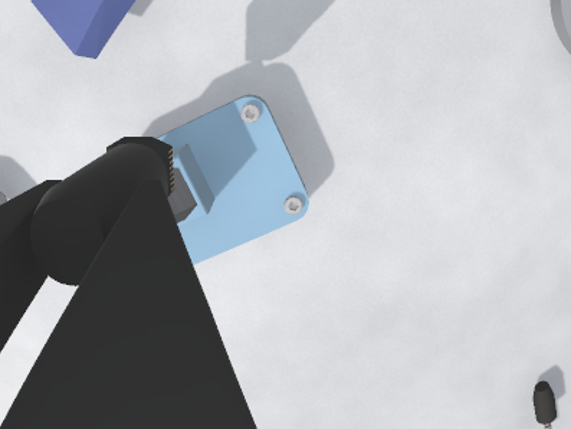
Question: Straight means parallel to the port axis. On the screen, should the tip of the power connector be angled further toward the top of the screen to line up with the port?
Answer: No

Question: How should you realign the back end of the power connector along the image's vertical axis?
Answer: Tilt it up

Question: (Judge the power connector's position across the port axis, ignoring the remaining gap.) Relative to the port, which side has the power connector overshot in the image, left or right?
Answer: Left

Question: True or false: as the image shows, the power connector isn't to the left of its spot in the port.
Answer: False

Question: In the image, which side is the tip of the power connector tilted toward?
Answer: Right

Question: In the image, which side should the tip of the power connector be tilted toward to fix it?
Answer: Left

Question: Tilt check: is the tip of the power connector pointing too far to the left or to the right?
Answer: right

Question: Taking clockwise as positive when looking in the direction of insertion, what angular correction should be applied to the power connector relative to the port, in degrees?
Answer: -24.7°

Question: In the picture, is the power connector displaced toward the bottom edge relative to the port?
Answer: No

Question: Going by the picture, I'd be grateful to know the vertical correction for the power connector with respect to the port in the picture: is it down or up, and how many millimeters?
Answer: Down, 10.5 mm
